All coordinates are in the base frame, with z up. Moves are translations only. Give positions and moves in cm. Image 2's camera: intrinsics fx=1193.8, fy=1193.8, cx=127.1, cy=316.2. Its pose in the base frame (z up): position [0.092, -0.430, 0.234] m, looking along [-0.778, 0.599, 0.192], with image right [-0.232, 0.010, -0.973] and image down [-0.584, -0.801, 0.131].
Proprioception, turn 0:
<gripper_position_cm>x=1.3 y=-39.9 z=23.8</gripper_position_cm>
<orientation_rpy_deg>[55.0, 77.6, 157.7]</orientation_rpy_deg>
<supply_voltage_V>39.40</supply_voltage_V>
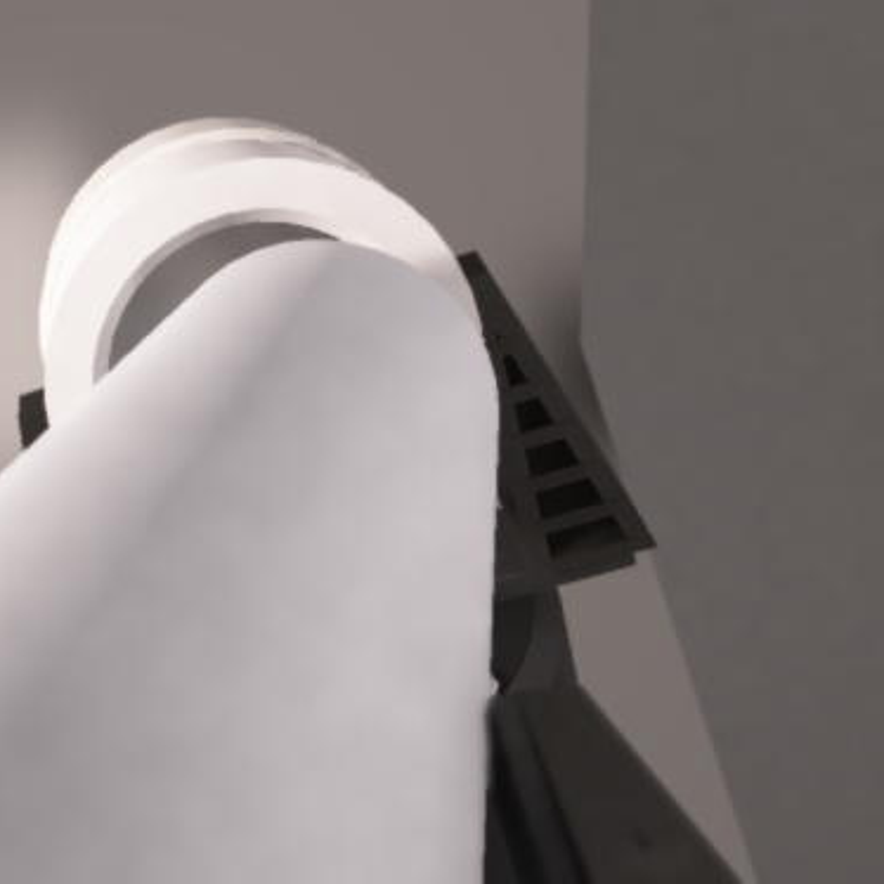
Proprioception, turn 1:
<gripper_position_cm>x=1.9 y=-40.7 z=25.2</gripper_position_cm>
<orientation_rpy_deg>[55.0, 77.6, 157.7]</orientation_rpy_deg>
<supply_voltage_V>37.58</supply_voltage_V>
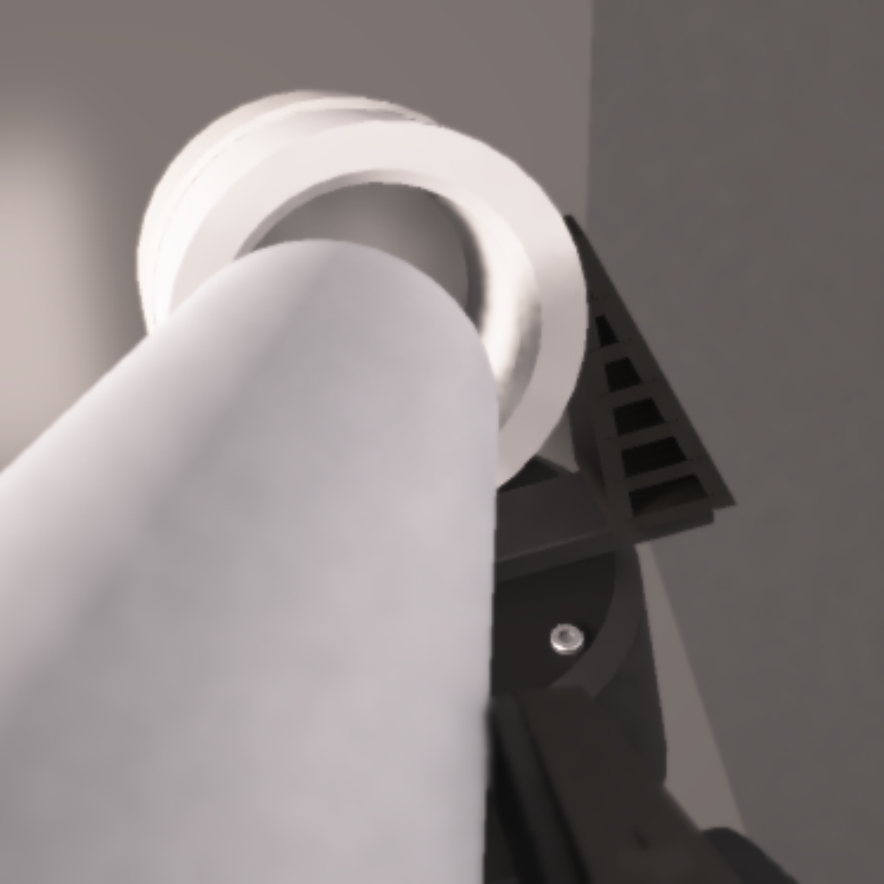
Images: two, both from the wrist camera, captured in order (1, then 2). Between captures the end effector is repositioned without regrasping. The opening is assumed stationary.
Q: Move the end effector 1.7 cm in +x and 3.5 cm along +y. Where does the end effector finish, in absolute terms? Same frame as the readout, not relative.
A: x=3.6 y=-37.2 z=25.2
